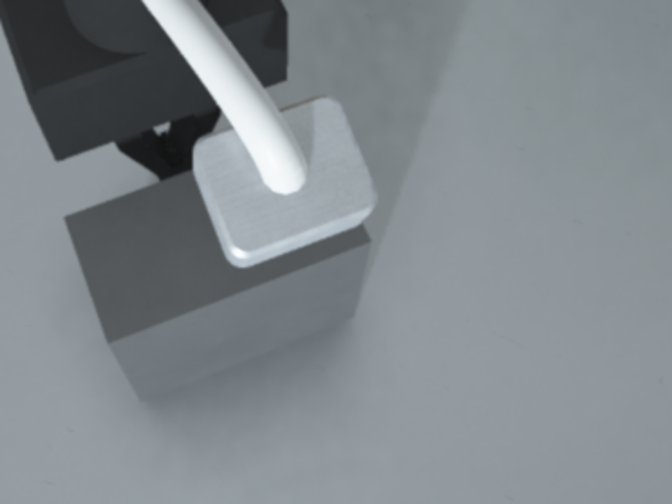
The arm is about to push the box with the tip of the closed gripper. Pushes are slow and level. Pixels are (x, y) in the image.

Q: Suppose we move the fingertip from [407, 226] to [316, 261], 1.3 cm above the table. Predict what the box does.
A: It slides along with almost no turn.
